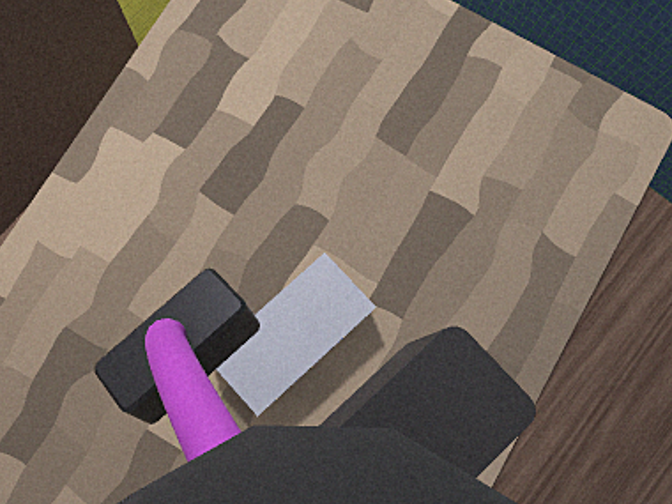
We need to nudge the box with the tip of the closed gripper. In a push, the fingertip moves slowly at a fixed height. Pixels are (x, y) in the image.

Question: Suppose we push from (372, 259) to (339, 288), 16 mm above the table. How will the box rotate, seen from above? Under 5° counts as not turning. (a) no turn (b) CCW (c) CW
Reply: a
